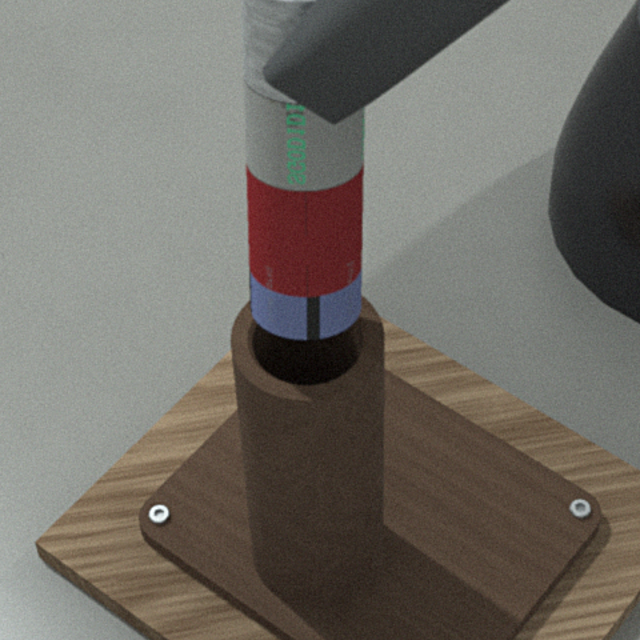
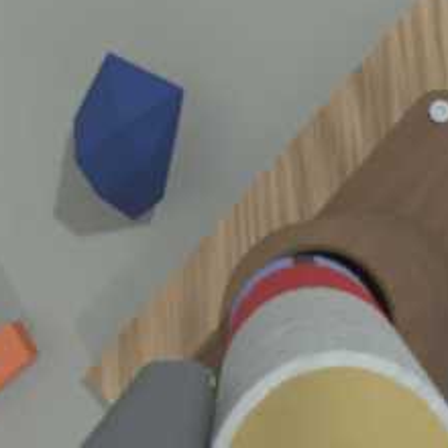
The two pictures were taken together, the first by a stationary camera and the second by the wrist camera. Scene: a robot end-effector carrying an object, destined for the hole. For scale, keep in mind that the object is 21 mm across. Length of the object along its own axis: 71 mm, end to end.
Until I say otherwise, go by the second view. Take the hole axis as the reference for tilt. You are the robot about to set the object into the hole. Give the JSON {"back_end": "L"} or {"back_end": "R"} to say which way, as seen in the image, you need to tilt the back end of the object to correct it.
{"back_end": "L"}

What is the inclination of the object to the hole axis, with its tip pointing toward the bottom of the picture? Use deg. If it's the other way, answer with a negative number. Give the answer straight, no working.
-3

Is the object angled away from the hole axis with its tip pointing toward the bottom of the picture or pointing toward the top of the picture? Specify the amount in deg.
Up, 3°

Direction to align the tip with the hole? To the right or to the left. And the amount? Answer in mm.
0 mm
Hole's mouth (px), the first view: (307, 337)
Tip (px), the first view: (305, 306)
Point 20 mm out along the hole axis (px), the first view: (304, 271)
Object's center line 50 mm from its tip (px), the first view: (304, 75)
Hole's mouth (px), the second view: (318, 329)
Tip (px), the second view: (304, 337)
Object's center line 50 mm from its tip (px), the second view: (327, 433)
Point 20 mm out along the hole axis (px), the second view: (289, 347)
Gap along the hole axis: 10 mm
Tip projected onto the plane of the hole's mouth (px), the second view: (317, 328)
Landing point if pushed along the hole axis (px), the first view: (307, 338)
